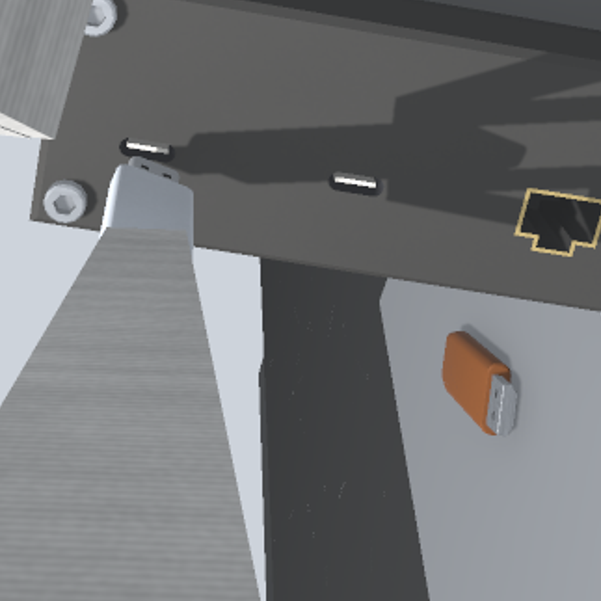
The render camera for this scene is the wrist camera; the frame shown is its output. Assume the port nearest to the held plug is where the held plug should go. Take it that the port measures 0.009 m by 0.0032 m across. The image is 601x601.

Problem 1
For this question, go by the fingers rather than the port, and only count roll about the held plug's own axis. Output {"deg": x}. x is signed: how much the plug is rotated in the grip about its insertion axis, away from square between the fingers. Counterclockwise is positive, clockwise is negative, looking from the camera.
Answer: {"deg": -21}

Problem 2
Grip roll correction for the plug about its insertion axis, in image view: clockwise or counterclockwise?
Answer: counterclockwise

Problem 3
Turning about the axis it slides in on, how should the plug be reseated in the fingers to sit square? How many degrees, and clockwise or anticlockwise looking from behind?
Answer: 21 degrees anticlockwise

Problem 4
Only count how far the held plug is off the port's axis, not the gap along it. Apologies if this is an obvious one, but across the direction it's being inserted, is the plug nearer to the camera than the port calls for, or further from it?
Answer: further

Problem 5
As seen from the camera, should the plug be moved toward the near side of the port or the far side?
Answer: near

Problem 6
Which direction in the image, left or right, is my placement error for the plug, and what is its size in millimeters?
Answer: Right, 1.4 mm

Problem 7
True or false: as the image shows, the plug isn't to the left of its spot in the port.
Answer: True

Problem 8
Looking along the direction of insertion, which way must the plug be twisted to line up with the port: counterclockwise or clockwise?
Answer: counterclockwise

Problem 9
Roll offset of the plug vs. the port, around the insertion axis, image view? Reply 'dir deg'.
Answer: cw 13

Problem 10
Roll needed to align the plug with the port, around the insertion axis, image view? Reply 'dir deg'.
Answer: ccw 13
